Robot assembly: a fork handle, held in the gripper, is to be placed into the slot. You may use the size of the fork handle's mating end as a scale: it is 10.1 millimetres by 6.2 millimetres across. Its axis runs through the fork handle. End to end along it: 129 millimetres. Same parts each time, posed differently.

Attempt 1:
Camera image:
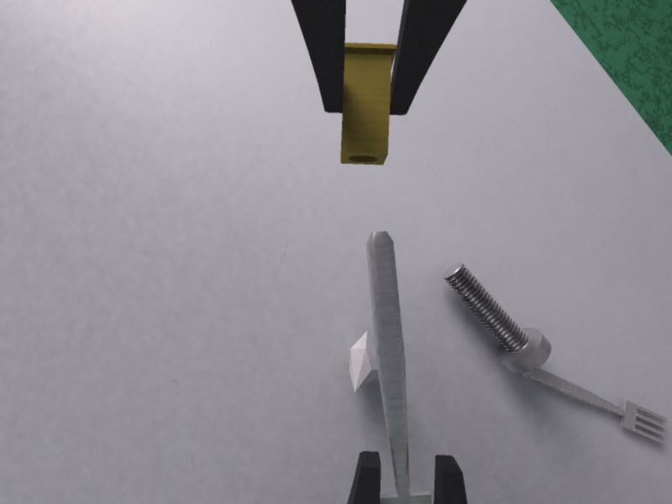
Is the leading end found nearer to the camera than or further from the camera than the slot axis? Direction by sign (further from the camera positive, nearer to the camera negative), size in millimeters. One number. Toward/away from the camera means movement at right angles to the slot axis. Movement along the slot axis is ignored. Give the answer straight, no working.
-1.8
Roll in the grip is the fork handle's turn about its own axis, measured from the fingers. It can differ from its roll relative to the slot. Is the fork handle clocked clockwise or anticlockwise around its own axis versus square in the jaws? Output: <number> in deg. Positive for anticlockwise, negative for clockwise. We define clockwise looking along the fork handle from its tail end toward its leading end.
0
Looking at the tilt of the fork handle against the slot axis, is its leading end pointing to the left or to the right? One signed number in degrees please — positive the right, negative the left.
-7
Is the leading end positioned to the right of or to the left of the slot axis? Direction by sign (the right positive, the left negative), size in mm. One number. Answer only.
6.8
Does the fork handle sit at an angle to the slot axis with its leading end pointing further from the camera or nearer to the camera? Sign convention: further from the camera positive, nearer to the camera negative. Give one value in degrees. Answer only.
2
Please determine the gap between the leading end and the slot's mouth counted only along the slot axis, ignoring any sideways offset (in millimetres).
27.6 mm

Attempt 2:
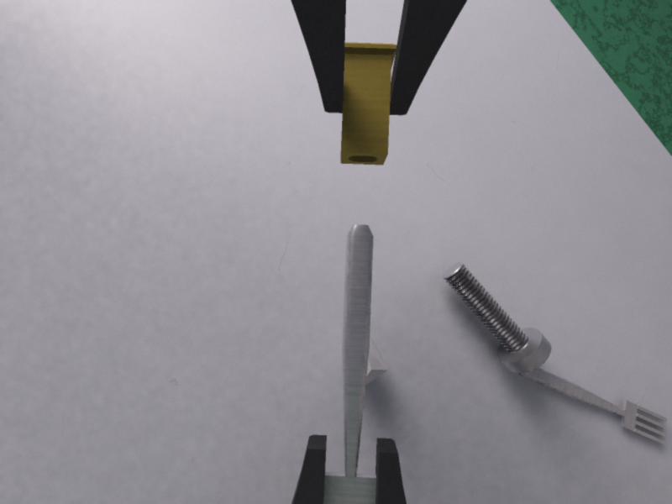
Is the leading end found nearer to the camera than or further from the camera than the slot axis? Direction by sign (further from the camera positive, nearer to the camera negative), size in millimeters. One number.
0.0
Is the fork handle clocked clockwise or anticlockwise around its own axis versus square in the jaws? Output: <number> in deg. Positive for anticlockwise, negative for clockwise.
0
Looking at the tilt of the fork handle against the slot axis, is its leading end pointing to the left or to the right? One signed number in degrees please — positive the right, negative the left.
0
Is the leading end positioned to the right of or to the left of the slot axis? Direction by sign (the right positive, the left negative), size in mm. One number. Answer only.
0.0
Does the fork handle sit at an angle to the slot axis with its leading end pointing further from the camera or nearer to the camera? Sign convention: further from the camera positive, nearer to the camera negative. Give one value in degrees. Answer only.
0
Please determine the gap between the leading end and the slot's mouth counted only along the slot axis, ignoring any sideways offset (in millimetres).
25.0 mm

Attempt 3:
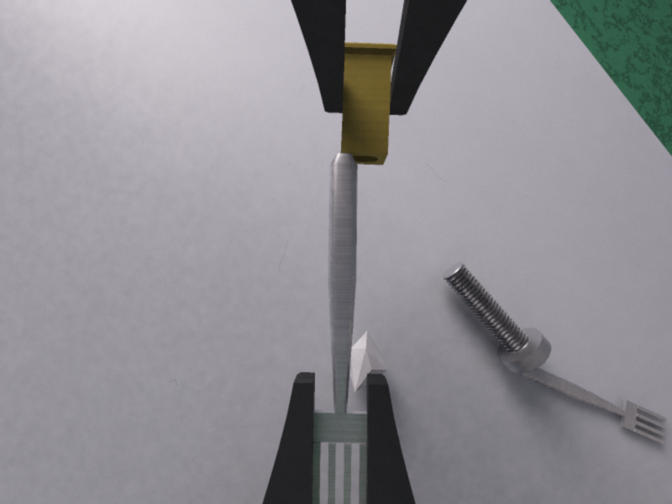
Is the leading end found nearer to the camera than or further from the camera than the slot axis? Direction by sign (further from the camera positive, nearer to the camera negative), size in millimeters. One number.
-5.2
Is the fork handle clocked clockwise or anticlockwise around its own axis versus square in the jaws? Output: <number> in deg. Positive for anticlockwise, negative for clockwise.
0
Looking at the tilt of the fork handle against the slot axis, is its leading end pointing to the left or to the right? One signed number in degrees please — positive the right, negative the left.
-2
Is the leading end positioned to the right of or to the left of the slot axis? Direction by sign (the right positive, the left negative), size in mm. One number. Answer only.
-7.2
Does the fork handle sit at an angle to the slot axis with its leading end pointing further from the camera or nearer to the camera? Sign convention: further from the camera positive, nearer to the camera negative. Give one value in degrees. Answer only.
0
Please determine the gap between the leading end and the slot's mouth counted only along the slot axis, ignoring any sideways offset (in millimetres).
0.4 mm

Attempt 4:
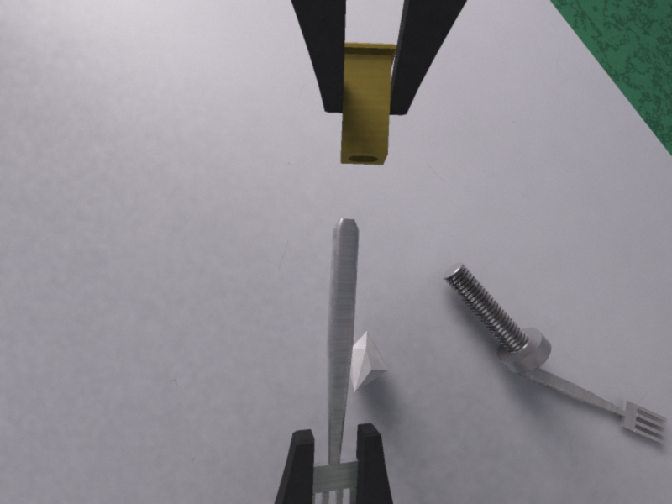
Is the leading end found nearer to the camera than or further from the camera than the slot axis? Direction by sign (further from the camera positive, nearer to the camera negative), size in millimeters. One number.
-1.3
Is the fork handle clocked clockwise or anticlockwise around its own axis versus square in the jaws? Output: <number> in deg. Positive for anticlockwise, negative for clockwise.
0
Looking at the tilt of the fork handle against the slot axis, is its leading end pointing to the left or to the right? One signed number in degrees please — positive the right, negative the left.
1
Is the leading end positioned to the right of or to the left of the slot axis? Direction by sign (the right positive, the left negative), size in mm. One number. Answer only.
-5.3
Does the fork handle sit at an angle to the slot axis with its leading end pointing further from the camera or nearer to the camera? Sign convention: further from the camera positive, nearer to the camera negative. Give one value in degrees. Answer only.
-3
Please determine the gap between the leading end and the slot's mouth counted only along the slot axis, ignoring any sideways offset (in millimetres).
23.1 mm

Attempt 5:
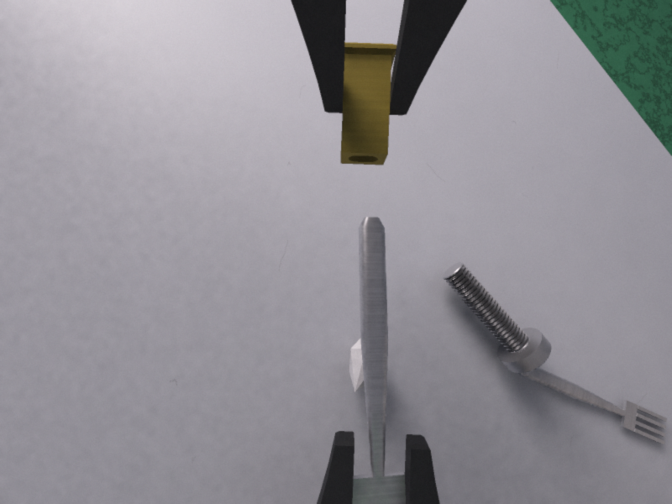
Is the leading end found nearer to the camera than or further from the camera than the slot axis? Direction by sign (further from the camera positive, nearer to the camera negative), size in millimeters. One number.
3.5
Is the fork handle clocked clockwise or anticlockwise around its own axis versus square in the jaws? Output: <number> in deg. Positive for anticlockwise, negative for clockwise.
-8
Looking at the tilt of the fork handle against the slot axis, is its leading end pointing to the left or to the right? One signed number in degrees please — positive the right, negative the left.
-4
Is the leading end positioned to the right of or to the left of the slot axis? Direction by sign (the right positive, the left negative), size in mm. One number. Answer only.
4.0
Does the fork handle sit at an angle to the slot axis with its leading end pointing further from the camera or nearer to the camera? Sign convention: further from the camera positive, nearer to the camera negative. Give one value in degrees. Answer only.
5
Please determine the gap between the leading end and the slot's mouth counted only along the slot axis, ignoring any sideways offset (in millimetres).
21.7 mm

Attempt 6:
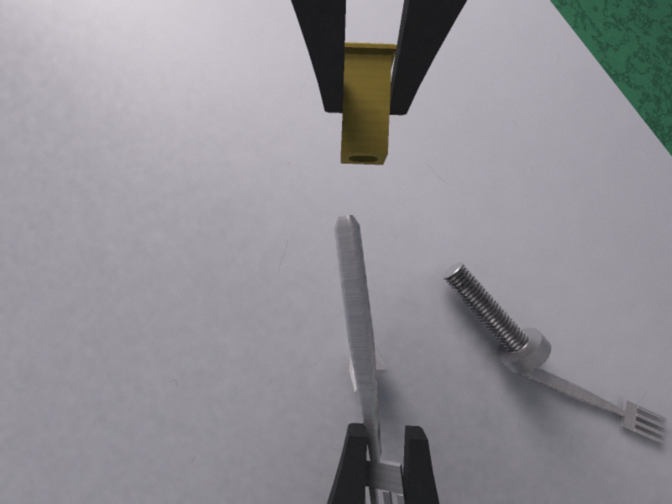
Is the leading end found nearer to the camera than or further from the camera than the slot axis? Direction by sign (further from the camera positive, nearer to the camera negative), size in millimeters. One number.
-0.7
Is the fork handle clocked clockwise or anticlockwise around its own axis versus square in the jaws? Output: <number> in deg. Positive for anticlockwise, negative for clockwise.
26
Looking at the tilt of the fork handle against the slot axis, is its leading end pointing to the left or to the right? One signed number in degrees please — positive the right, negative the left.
-9
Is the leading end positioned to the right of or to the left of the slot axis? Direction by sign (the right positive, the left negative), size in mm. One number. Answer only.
-5.7
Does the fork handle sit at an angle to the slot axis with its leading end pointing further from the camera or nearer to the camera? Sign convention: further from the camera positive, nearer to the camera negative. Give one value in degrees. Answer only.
-2
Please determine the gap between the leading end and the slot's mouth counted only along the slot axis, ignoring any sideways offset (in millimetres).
21.9 mm

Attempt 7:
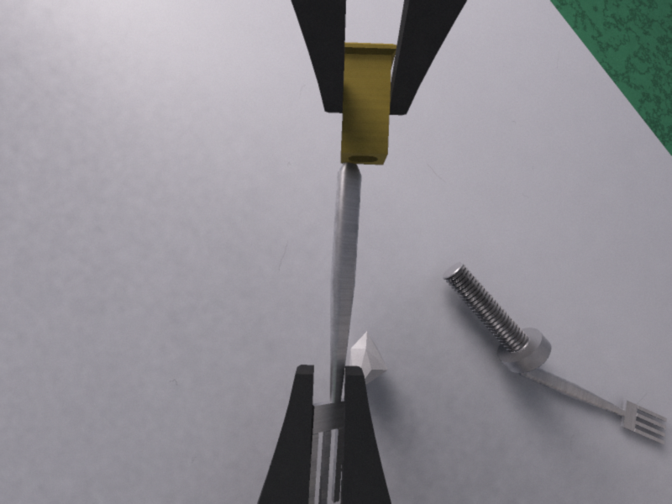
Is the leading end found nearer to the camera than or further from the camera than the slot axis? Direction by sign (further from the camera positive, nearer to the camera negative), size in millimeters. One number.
4.2
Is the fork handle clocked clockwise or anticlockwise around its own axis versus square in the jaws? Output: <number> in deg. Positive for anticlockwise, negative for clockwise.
-28
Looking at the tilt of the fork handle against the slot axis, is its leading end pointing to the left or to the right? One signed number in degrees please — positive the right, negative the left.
1
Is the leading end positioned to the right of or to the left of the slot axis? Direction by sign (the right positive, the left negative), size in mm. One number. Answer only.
-4.8
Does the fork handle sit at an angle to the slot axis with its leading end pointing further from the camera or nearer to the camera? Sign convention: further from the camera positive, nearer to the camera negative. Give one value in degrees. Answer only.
0
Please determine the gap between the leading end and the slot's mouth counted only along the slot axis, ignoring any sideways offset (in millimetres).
0.9 mm

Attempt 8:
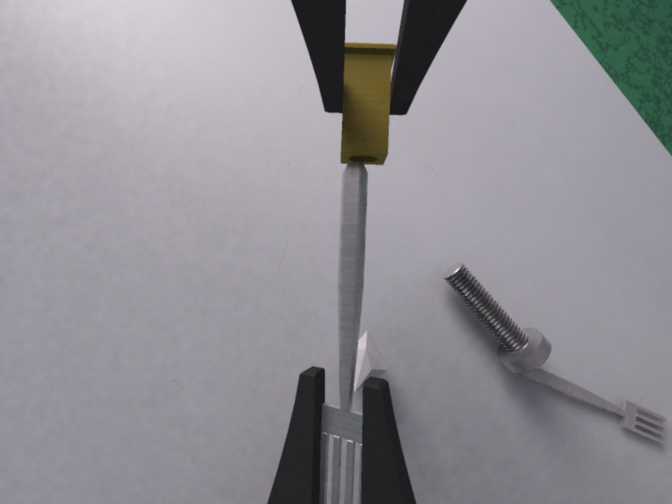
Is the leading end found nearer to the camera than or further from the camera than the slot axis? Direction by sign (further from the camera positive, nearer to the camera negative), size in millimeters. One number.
-0.6
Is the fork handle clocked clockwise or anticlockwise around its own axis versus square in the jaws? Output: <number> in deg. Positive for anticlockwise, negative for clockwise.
0
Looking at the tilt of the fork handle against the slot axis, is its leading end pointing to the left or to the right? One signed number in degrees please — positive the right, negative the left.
0
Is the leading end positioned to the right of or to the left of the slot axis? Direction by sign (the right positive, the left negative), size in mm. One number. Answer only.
-2.9
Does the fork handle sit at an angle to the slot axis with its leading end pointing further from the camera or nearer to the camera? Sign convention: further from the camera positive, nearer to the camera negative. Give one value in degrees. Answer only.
0
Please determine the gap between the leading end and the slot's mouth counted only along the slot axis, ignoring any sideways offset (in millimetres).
1.9 mm
